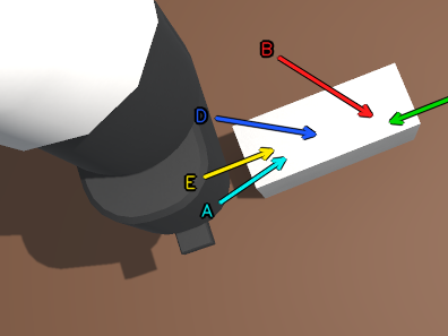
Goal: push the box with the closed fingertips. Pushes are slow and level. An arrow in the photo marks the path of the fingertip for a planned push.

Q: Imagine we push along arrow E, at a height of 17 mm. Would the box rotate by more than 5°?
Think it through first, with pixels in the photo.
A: The push goes from (205, 176) to (271, 150).
In the photo, it goes mostly right.
The center of mass is at (327, 133).
The push's line passes through the center of mass.
Pushing right, through the center of mass, slides it with almost no turn.
Answer: No.
